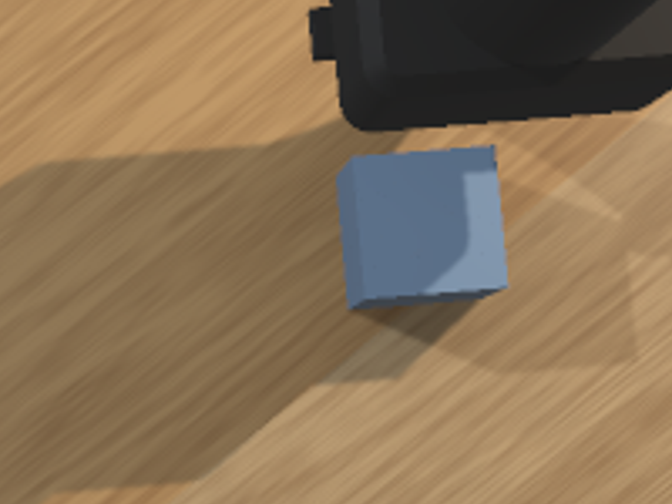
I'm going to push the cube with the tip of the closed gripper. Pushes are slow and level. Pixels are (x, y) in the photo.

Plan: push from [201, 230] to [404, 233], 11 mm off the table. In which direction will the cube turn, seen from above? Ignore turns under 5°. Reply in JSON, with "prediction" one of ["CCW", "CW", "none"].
{"prediction": "none"}
